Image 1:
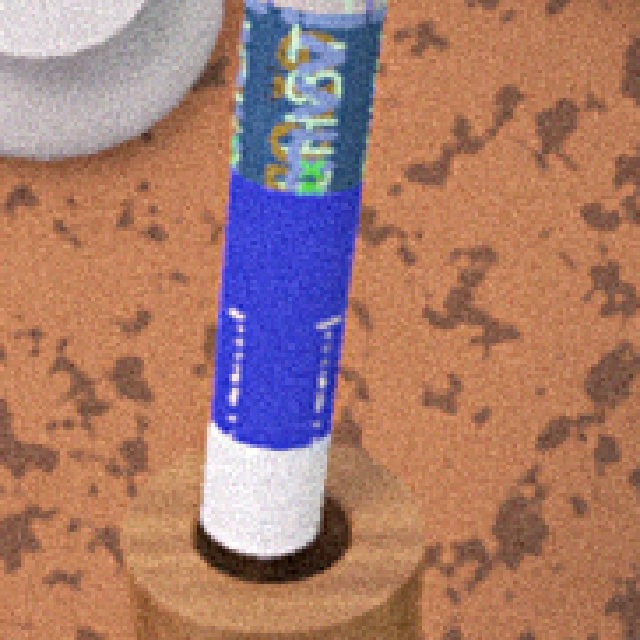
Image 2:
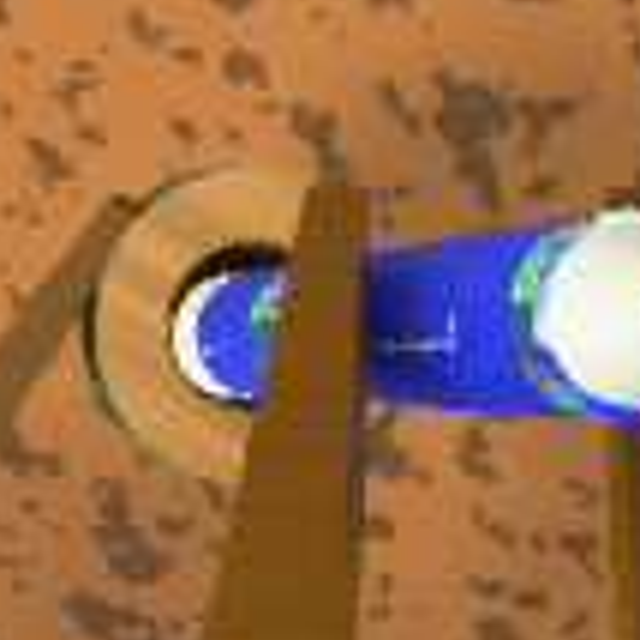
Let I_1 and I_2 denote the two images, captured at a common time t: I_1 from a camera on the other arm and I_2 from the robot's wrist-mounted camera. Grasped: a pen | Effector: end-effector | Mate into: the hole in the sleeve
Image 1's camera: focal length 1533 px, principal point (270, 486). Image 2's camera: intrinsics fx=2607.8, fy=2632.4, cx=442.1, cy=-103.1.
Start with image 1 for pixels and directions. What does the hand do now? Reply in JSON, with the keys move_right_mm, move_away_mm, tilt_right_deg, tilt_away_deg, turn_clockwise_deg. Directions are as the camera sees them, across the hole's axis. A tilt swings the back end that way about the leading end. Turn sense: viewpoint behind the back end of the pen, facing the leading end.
{"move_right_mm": 1.0, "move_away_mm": 1.4, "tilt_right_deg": -7, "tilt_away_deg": -6, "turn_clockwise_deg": 0}
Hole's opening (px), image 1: (273, 527)
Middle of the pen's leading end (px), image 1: (259, 532)
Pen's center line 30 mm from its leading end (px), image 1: (303, 117)
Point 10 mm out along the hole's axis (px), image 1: (269, 413)
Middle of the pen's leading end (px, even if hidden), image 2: (229, 335)
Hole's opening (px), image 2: (252, 324)
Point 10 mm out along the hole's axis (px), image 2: (259, 326)
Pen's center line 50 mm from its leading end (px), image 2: (418, 325)
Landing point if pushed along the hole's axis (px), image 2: (228, 335)
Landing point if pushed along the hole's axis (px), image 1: (259, 541)
